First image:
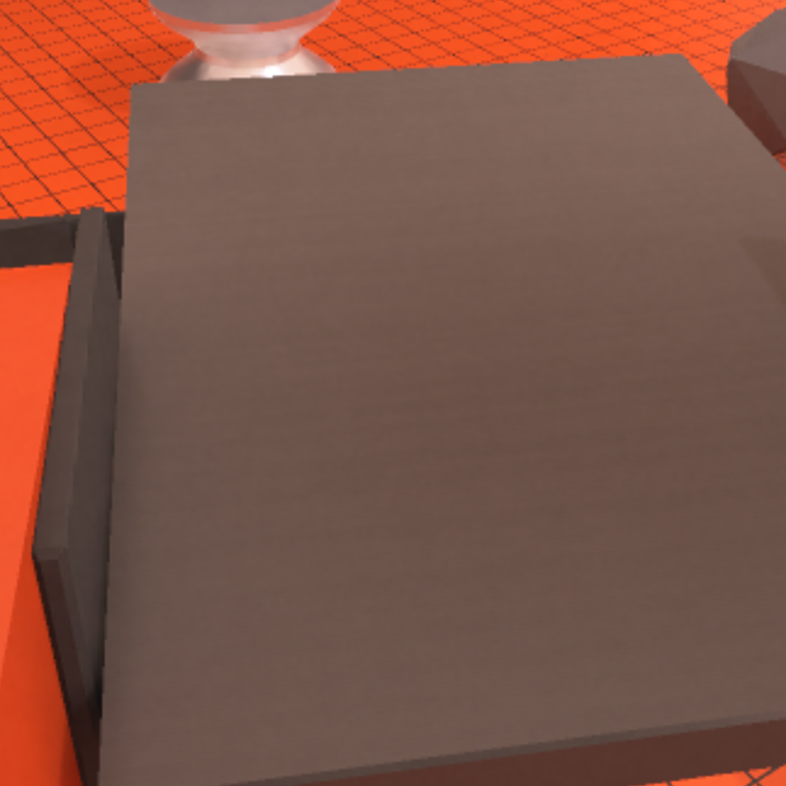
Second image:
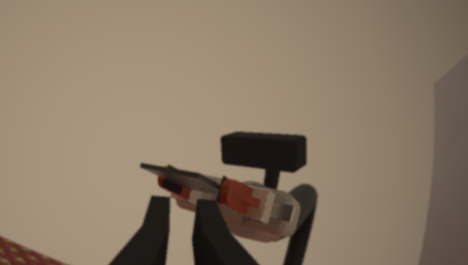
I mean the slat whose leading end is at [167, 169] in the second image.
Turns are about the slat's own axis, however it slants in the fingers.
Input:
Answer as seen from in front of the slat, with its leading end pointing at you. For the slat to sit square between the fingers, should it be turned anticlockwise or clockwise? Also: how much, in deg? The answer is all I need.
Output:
2 degrees clockwise
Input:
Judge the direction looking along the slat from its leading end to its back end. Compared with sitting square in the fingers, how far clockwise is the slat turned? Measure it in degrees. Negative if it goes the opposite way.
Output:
-2
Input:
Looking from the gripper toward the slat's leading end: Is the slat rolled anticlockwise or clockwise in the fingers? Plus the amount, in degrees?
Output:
2 degrees clockwise
